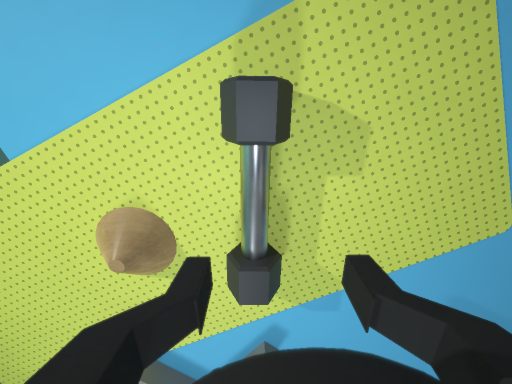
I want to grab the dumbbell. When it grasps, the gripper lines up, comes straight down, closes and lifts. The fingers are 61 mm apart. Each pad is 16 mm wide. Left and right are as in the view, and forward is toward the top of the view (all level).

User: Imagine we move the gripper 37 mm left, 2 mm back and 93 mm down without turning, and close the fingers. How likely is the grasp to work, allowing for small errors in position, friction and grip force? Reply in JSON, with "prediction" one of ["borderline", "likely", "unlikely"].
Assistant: {"prediction": "unlikely"}

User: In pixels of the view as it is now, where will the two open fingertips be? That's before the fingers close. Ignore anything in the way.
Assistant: (187, 198) and (259, 197)
